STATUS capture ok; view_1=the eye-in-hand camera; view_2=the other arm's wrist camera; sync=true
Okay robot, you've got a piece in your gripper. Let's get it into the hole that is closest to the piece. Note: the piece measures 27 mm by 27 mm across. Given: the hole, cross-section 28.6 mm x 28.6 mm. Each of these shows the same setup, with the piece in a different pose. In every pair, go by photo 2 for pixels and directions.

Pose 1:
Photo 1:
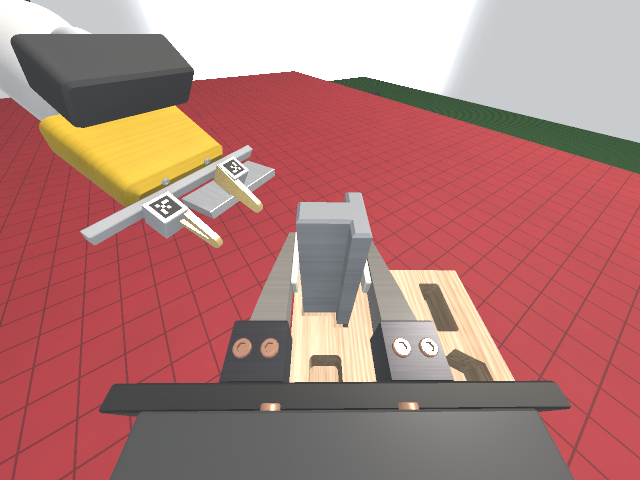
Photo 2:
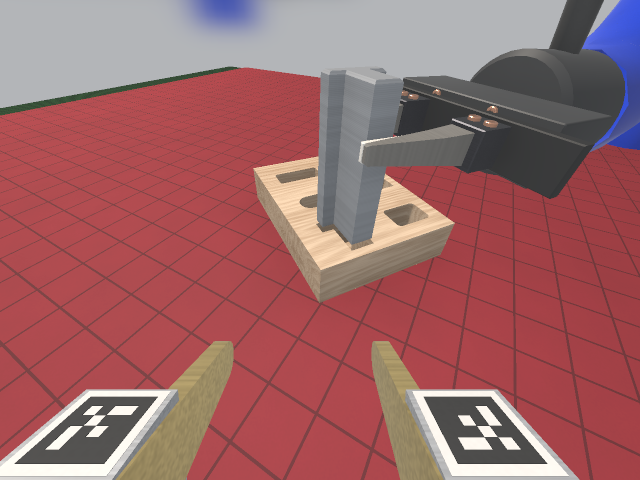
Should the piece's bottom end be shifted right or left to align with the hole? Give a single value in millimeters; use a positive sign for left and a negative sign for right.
-0.7

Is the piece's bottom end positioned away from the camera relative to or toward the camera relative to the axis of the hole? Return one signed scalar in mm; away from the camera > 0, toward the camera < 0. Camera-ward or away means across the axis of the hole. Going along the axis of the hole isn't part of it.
0.4

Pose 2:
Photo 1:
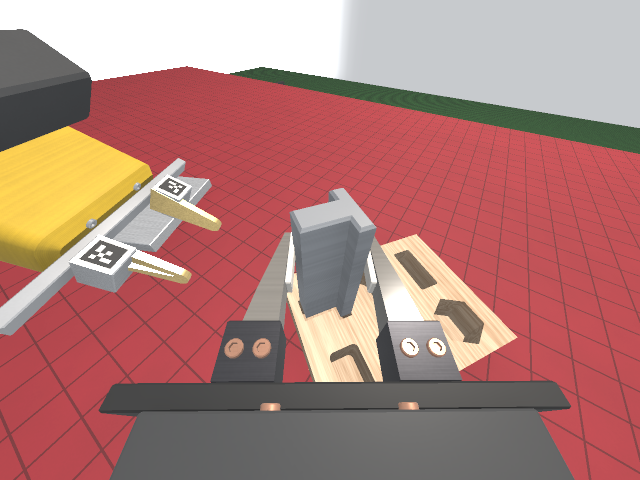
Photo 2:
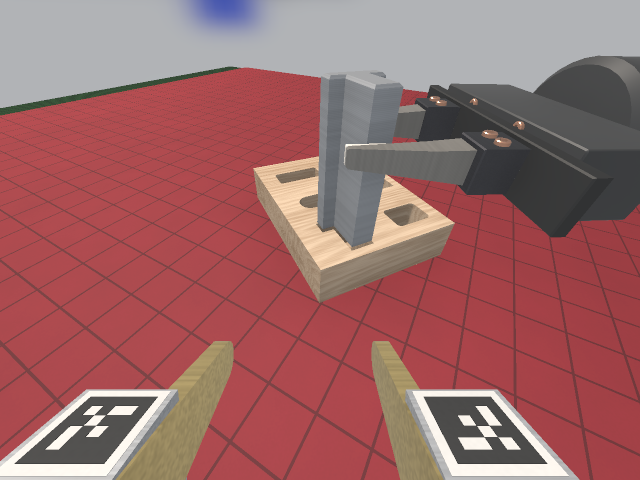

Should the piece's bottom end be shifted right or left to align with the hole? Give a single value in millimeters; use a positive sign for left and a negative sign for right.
-0.3

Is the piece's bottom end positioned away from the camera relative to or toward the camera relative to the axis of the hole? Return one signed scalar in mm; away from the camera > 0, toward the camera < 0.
0.2

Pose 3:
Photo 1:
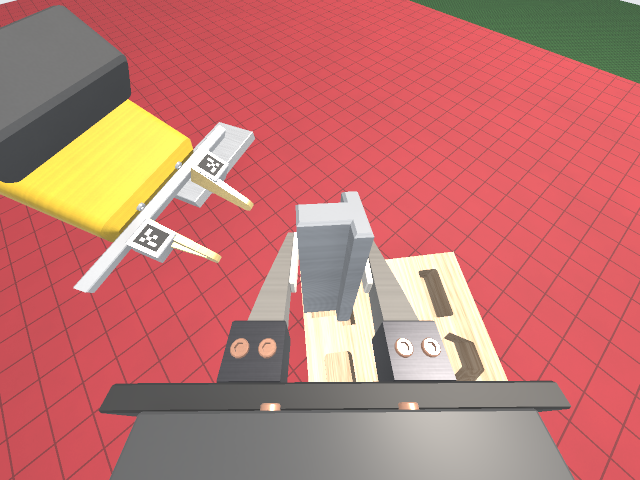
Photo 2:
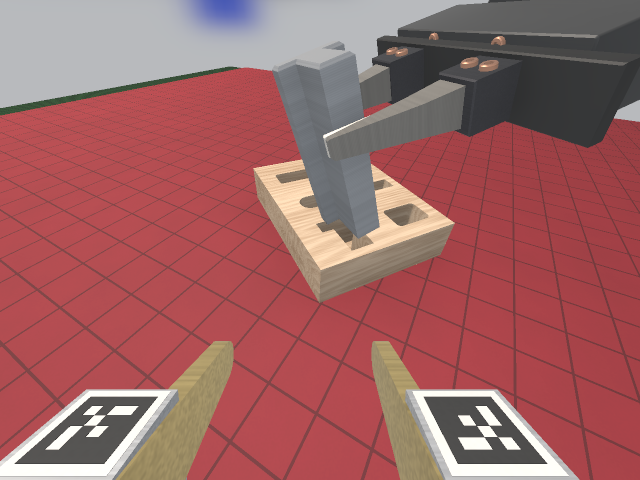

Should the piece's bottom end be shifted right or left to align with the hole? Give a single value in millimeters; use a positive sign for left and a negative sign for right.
2.5

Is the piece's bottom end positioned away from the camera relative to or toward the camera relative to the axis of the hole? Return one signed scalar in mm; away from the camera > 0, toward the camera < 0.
-4.0
